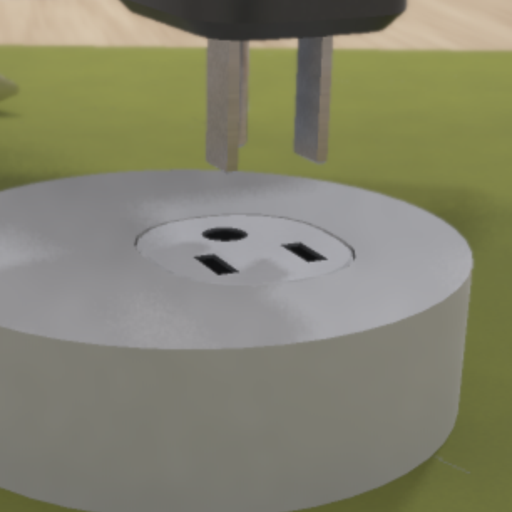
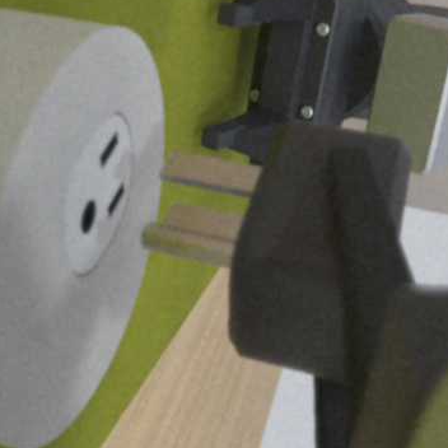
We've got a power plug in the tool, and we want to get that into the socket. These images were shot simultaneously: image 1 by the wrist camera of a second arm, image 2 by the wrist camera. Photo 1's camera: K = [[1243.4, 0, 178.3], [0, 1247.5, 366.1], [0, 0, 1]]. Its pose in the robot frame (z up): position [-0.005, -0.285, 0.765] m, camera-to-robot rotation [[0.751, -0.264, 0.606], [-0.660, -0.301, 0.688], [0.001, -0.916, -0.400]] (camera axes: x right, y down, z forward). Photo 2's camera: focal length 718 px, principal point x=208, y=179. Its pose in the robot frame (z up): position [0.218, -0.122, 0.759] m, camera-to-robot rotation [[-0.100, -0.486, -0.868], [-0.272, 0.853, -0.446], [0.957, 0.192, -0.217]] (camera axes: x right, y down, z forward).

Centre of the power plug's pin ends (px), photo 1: x=248, y=154
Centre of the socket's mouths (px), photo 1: x=243, y=246
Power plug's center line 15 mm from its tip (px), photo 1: x=251, y=38
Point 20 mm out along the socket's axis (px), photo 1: x=246, y=95
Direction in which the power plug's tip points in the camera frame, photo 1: [0.00, 0.92, 0.40]
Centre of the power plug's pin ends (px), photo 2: x=156, y=210
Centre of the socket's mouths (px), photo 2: x=102, y=194
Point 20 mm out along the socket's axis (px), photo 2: x=208, y=216
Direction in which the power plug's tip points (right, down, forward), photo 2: [-0.96, -0.19, 0.22]
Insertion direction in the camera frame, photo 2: [-0.96, -0.19, 0.22]
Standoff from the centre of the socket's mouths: 11.6 mm
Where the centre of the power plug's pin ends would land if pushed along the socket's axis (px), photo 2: x=94, y=197
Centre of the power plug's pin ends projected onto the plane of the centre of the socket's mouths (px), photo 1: x=246, y=239
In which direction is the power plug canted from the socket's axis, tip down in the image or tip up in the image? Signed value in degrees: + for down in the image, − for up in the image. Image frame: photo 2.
0
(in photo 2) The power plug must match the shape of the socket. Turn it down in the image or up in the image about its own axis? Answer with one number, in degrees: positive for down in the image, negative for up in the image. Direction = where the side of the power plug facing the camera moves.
0
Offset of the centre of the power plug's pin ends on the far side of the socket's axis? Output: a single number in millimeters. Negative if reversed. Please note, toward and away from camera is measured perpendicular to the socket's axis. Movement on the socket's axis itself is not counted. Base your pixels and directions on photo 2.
-3.2
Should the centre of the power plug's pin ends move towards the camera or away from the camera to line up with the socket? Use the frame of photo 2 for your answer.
Away
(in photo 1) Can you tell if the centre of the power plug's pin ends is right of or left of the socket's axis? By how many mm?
Right, 0.4 mm
